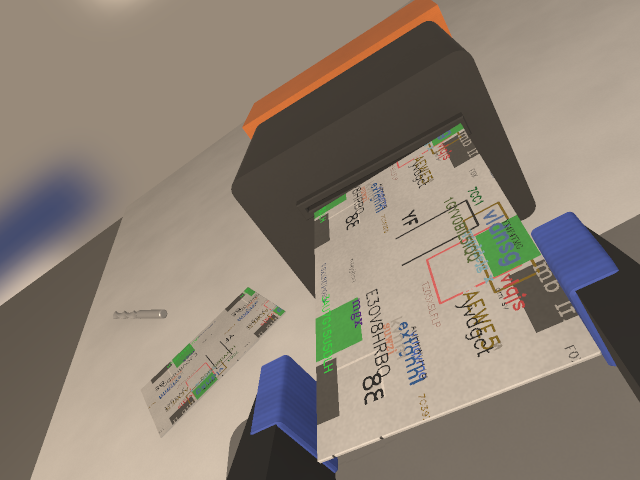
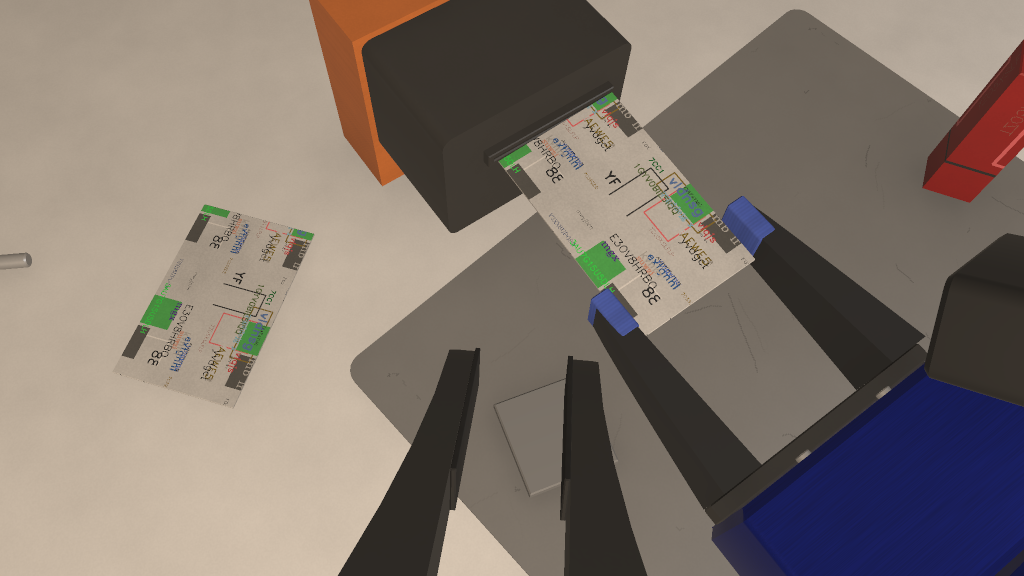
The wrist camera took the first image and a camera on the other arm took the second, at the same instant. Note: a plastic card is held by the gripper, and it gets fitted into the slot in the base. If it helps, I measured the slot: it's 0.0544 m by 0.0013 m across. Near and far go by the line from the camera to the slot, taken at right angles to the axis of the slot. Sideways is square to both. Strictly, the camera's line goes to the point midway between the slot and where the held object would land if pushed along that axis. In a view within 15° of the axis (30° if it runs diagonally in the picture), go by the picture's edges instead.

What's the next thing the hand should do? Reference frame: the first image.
Tilt the plastic card's back end 5° toward the camera, pivoting on its tip. Twist it 4° clockwise, as seen from its back end. Move the plastic card 1.3 mm left. Then guide it straight in.
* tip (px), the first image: (383, 171)
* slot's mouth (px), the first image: (379, 172)
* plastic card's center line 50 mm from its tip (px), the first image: (409, 276)
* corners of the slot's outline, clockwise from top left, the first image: (309, 207), (455, 129), (457, 133), (311, 210)
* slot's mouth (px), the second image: (552, 126)
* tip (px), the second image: (555, 126)
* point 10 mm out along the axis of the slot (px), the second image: (568, 144)
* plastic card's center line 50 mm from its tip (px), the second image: (635, 223)
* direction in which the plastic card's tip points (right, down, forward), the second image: [-0.58, -0.77, 0.27]
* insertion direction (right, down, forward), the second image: [-0.58, -0.73, 0.35]
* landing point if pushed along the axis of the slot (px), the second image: (555, 125)
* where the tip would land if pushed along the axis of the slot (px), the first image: (383, 170)
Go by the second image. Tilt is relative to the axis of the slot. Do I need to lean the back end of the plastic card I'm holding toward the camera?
Yes.
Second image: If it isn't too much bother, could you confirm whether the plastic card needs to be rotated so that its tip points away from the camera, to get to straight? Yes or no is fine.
Yes
